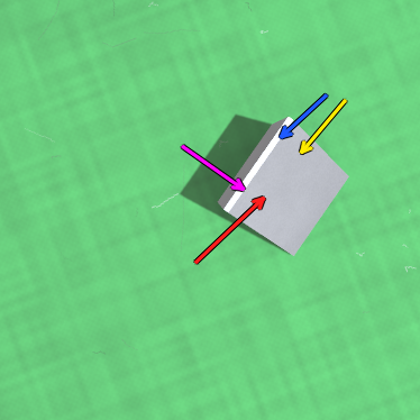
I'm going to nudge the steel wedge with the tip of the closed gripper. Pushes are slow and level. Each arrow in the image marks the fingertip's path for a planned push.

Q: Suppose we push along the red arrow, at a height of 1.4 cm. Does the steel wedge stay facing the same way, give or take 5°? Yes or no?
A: Yes
